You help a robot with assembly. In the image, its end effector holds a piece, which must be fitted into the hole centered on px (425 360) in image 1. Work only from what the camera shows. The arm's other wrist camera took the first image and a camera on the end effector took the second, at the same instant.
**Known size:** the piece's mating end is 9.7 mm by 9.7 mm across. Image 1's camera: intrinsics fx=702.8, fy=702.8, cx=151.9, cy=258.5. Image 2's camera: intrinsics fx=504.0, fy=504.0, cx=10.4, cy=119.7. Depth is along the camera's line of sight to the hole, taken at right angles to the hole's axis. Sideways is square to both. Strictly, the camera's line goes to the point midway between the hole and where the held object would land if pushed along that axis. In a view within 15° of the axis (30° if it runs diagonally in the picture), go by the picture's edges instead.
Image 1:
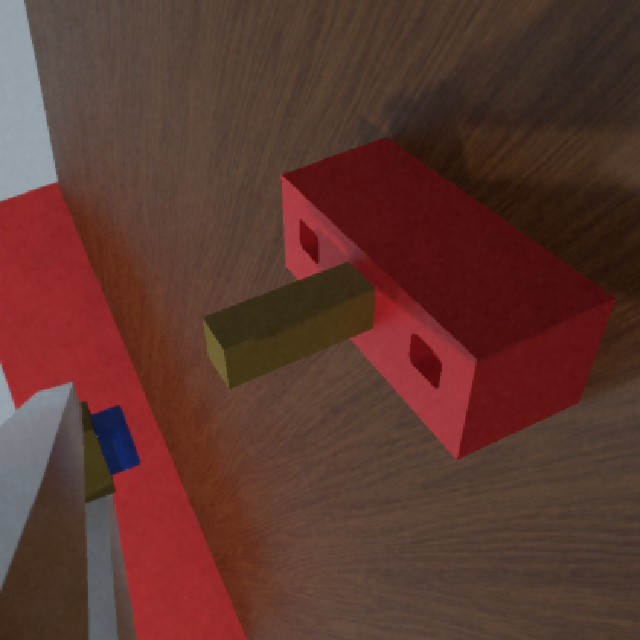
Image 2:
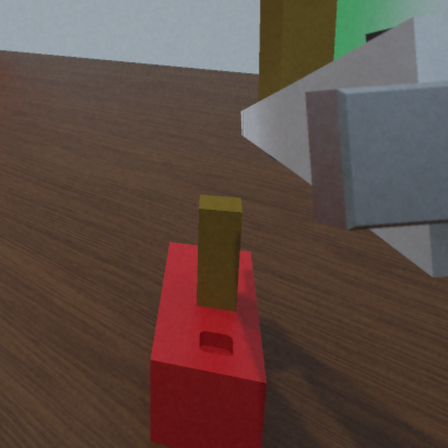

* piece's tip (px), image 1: [130, 433]
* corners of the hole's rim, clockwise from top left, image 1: [411, 329], [443, 360], [438, 392], [408, 360]
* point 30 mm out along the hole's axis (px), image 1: [307, 411]
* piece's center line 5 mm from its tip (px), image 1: [105, 443]
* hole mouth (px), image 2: [216, 343]
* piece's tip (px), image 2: [291, 158]
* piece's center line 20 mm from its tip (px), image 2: [293, 89]
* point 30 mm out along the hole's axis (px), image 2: [219, 265]
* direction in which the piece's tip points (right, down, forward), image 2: [0.07, 0.98, 0.20]
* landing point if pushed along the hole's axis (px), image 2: [274, 355]
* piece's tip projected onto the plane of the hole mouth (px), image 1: [434, 306]
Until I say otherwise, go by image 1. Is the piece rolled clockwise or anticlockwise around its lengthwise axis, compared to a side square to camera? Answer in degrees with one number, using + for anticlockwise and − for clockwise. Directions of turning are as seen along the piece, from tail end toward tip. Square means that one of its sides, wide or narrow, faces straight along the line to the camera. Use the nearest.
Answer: -30.0
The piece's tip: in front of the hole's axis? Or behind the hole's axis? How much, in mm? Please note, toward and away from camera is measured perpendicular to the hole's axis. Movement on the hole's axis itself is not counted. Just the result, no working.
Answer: 14.8 mm in front
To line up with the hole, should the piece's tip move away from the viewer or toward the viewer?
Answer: away
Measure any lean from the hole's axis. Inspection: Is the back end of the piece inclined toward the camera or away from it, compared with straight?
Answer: The back end is inclined 3.5° away from the camera.
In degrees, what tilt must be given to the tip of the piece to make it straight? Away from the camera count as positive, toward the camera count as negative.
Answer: +3.5°
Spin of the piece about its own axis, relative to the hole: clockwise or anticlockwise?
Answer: anticlockwise
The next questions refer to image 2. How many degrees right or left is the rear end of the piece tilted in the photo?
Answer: 1.9° left.
